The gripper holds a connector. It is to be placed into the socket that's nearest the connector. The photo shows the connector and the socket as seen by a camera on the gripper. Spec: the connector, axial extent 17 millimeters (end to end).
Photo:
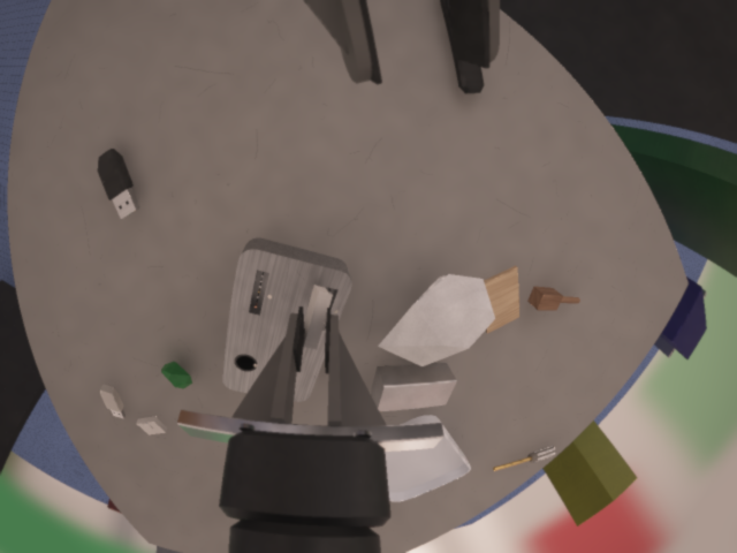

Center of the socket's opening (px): [325, 309]
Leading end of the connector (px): [312, 310]
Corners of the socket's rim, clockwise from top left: [326, 287], [338, 289], [324, 329], [312, 327]
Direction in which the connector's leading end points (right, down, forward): [-0.30, -0.18, 0.94]
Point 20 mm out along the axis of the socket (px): [328, 333]
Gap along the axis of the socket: 6 mm
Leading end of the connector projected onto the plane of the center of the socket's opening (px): [312, 303]

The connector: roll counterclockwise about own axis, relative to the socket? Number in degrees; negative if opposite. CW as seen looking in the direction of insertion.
-1

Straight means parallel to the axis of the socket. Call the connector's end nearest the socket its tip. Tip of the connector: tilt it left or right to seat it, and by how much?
Right by 7°

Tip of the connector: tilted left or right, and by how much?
Left by 7°

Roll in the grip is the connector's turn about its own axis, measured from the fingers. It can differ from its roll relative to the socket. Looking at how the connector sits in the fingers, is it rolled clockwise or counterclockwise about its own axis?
Clockwise

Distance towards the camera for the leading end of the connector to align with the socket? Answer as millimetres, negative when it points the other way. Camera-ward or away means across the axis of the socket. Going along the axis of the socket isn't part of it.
-4

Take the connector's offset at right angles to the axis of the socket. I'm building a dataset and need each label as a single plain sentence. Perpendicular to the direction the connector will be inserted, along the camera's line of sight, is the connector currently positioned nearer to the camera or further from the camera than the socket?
It is positioned nearer to the camera.

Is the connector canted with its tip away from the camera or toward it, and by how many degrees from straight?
Tip away from the camera, 16°
